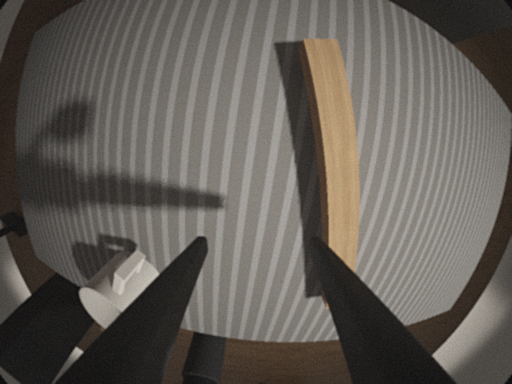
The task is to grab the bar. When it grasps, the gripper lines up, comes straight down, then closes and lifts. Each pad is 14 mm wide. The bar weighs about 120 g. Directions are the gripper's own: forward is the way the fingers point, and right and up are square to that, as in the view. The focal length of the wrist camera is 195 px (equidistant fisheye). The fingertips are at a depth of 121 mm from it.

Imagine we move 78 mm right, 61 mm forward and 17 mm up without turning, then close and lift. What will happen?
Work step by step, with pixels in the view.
Open fingertips: [307, 194] and [369, 194]
Their height above the table: 7 mm
Way in: clear.
The fingers overlap it by 16 mm from their tips.
Width at the pads: 32 mm
Once gripped, the pads press on it about 10° from head-on.
Weight: about 120 g
Center of mass: [339, 193], 2 mm horizontally from the middle of where it's gripped
The pads can hold that.
Answer: It's held firmly, and lifts cleanly.

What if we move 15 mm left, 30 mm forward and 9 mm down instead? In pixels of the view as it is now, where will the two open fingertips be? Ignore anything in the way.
[199, 234] and [281, 235]

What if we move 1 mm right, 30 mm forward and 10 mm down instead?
[218, 236] and [300, 236]

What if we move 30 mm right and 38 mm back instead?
[252, 286] and [377, 275]

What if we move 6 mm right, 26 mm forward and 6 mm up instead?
[223, 220] and [310, 220]
